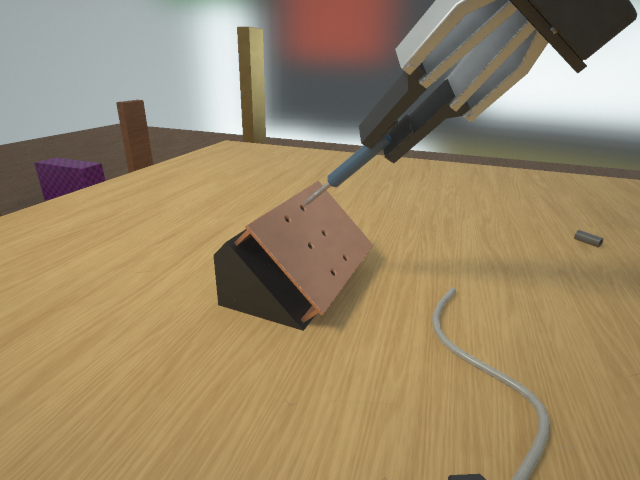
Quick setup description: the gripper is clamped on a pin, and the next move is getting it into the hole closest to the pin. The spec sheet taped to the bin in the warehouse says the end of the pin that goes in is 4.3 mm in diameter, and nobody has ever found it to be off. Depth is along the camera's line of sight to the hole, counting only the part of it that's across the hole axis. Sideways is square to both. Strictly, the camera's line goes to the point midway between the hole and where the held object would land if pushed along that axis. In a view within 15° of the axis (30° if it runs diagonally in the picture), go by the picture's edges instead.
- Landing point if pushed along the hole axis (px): (301, 207)
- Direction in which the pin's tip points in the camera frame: [-0.71, 0.53, 0.46]

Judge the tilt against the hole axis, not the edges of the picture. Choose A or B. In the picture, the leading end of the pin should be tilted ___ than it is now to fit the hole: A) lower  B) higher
A
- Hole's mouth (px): (303, 208)
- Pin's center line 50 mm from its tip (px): (347, 168)

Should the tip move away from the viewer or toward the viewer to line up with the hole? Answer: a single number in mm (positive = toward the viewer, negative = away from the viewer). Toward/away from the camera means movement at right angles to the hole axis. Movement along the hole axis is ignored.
-1.8
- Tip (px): (302, 206)

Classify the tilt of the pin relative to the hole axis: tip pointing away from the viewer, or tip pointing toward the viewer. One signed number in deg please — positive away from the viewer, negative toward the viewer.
-5

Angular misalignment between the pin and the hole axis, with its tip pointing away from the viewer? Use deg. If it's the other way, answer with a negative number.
-5
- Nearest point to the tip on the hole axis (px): (304, 206)
